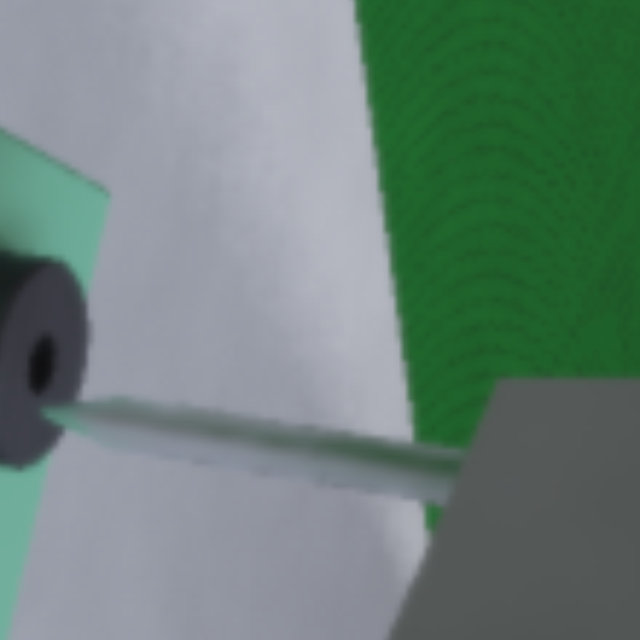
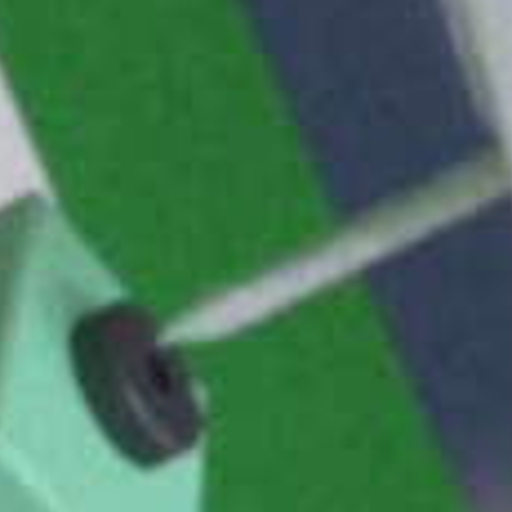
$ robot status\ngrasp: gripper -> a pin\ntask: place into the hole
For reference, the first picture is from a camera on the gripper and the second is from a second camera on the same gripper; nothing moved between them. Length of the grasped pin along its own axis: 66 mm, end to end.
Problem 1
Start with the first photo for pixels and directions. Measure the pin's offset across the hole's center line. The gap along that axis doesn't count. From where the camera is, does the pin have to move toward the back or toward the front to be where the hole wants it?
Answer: back

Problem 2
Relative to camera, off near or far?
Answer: Near

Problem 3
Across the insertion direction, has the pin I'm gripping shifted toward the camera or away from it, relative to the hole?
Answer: It has shifted toward the camera.

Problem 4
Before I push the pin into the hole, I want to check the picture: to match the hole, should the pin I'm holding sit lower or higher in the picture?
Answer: higher

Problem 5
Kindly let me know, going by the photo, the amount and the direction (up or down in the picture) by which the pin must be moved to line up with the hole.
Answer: Up, 3.1 mm

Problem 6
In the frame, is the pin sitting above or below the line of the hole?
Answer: Below
